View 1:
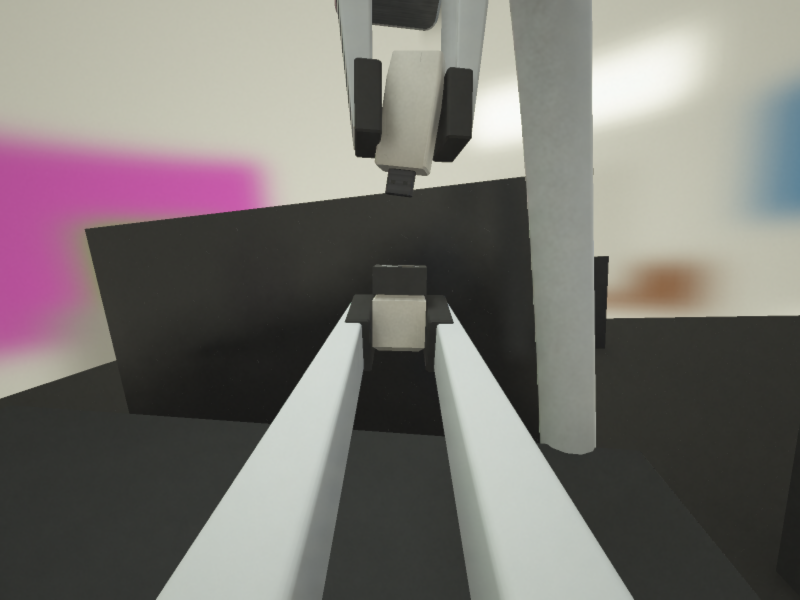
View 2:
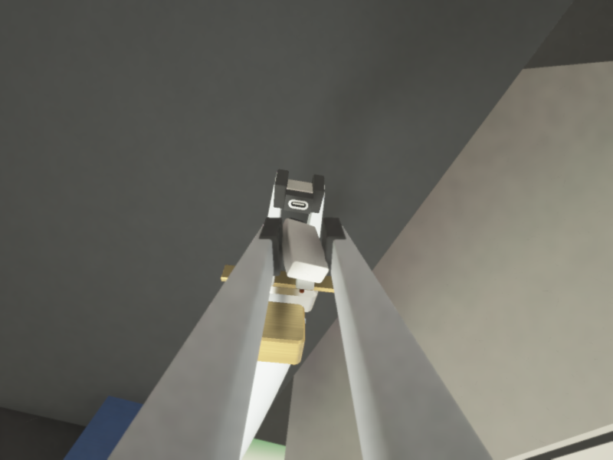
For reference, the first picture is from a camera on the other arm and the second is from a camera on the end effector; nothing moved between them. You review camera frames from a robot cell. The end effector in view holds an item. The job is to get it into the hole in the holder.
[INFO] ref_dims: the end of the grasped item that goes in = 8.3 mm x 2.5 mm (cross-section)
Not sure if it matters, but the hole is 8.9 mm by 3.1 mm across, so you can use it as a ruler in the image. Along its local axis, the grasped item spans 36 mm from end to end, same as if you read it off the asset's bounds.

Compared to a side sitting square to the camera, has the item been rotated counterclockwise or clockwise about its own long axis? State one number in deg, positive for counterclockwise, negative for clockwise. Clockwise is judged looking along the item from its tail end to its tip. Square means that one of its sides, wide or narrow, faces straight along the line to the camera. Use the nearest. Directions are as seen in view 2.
-34

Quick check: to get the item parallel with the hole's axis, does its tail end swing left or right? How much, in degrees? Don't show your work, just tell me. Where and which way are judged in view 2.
8 deg left

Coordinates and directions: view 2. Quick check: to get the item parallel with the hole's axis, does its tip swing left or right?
Right

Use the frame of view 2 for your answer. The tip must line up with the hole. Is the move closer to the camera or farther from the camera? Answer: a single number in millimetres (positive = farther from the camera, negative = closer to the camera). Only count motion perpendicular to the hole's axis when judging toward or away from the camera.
+1.3

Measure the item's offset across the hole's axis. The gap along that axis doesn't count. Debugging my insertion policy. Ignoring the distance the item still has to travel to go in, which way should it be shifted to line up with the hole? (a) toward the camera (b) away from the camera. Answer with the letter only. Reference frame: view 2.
b

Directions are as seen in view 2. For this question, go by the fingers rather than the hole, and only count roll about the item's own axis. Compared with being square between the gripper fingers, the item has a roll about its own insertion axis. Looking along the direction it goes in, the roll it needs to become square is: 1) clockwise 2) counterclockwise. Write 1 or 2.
2

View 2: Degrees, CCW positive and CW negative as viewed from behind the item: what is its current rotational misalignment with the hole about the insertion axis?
-14°

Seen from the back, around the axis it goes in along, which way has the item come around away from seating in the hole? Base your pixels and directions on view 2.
Clockwise
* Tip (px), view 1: (398, 195)
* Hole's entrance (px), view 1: (400, 266)
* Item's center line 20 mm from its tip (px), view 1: (409, 121)
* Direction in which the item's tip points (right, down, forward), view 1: [-0.16, 0.97, 0.17]
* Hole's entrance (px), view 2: (298, 204)
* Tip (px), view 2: (296, 221)
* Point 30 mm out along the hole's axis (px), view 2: (297, 234)
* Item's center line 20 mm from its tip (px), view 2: (301, 246)
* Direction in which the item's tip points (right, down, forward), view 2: [-0.16, -0.55, 0.82]
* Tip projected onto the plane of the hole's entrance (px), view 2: (297, 202)
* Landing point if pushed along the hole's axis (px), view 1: (397, 265)
